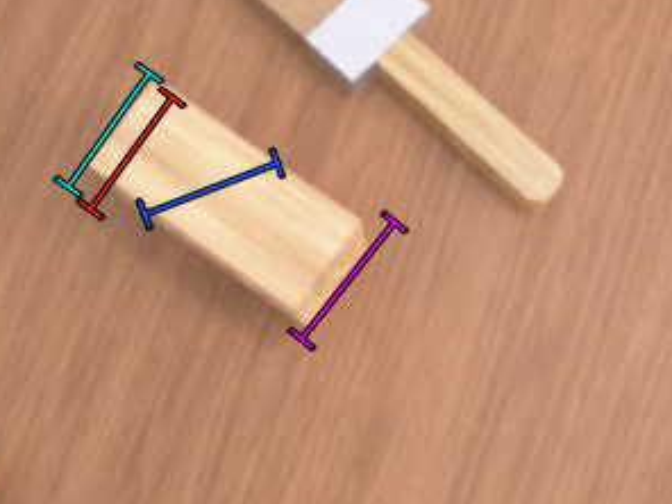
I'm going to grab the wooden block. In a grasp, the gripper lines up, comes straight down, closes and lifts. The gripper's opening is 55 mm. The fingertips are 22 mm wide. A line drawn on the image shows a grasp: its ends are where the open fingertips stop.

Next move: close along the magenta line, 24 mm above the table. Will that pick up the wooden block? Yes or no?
Yes
